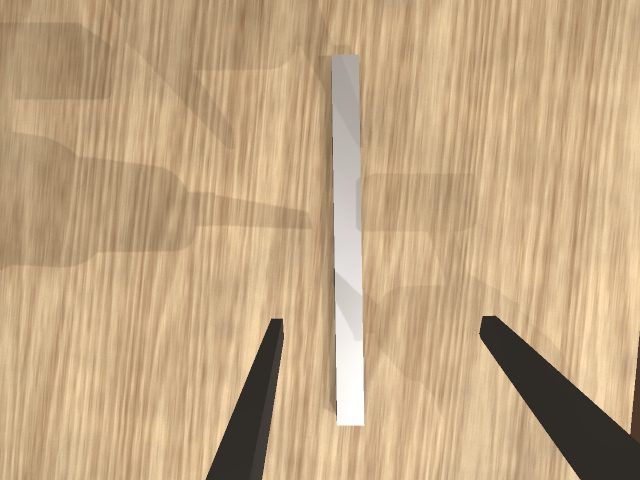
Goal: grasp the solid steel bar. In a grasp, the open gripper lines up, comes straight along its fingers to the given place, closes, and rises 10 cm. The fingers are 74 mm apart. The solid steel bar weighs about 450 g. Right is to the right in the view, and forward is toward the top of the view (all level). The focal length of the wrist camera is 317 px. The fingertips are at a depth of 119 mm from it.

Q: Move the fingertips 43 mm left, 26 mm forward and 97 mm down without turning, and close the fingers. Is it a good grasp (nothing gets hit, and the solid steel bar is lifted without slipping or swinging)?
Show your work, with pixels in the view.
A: Open fingertips: (237, 248) and (346, 247)
Their height above the table: 6 mm
Way in: a finger hits the solid steel bar at (351, 256).
Answer: No.
